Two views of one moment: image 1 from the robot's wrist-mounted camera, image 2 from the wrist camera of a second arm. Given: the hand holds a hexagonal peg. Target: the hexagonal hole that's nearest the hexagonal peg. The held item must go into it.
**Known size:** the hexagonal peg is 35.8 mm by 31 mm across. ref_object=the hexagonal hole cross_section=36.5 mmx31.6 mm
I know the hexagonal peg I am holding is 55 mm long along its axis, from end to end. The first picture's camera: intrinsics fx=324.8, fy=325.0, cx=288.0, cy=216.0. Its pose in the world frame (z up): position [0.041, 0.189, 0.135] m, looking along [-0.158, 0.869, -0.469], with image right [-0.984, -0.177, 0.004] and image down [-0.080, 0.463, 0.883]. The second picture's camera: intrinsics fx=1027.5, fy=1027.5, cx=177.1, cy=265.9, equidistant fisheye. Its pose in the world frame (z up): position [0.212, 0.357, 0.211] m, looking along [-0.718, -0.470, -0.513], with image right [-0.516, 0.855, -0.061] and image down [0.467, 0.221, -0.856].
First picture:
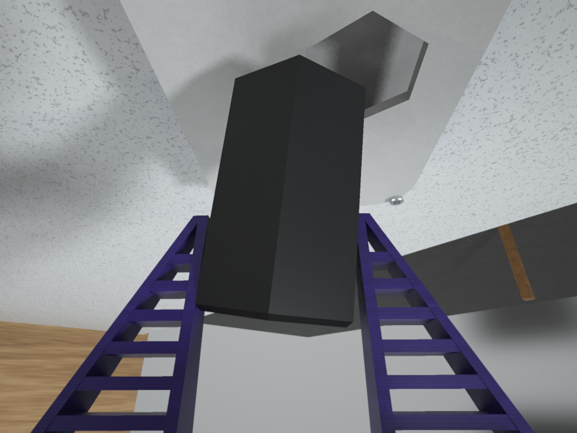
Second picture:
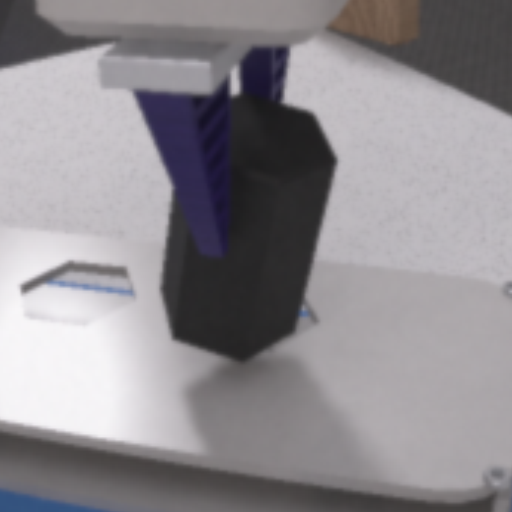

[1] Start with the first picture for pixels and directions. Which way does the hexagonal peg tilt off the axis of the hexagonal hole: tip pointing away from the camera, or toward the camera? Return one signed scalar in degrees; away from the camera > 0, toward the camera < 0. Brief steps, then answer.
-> If it were straight, the hexagonal peg would be seen about 43° from end-on
It's seen about 55° from end-on
Its tail end leans 55 - 43 = 12° away from the camera, so its tip points toward the camera
So: -12
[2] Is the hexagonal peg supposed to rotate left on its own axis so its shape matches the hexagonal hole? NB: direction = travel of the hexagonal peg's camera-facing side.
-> yes
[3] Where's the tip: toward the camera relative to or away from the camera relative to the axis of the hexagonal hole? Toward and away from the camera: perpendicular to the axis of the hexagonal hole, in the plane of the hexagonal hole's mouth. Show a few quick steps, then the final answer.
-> The first picture: tip at (300, 101), hexagonal hole at (361, 76)
The second picture: tip at (226, 314), hexagonal hole at (253, 313)
Let g be the gap along the axis, d the offset away from the first picture's camera, and s the offset to the right in the first picture
s ≈ -17.1 mm
In the first picture it looks 2.0 mm out along the axis: 0.65 g + 0.76 d + 0.1 s = 2.0
In the second picture it looks 0.2 mm out along the axis: 0.83 g - 0.07 d + 0.55 s = 0.2
Solving: g = 11.2 mm, d = -4.7 mm
So: toward
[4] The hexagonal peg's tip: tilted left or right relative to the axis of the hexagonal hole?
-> right
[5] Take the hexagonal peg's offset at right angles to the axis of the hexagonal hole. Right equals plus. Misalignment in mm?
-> -17.1 mm
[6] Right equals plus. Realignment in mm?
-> 17.1 mm
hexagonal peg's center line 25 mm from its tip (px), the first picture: (289, 190)
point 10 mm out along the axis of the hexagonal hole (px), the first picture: (365, 102)
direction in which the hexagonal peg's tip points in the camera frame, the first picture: [0.11, -0.96, 0.27]
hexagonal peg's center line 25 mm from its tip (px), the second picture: (240, 237)
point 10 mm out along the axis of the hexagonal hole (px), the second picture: (252, 282)
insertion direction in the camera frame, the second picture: [0.06, 0.86, 0.51]
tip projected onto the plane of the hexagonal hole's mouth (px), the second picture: (227, 350)
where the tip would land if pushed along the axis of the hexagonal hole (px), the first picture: (299, 73)
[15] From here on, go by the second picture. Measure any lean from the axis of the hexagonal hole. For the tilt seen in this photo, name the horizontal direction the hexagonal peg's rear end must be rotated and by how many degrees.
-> Left, 10°
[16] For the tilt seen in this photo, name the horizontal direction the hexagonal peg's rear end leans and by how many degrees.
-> Right, 10°
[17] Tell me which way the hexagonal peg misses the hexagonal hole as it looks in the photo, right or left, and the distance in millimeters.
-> Left, 7.0 millimeters
